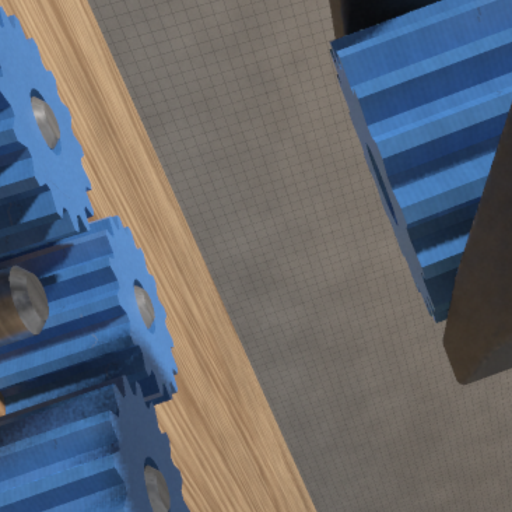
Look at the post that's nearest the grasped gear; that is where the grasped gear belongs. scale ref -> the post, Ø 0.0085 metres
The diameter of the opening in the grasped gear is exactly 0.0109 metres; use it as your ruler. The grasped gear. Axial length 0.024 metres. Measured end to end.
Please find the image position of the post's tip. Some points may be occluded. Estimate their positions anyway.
[37, 296]

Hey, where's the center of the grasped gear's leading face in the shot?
[381, 184]

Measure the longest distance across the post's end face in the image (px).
50

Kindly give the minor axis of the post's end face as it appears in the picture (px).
16

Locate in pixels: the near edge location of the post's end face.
[29, 298]

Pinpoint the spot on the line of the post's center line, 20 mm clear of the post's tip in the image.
[203, 243]

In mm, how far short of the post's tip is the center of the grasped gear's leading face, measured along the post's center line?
42.7 mm

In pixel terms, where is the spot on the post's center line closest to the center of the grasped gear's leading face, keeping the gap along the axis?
[382, 186]

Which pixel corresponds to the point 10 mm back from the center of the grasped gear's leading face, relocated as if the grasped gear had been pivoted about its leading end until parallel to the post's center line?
[458, 160]

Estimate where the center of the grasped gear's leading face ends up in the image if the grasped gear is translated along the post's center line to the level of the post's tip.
[35, 294]

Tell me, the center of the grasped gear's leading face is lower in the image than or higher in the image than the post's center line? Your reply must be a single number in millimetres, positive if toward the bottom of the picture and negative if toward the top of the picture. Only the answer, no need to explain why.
-0.3

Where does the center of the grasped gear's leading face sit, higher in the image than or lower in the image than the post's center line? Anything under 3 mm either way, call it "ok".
ok

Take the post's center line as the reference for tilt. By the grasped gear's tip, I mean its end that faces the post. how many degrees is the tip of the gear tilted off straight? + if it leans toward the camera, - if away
-3°
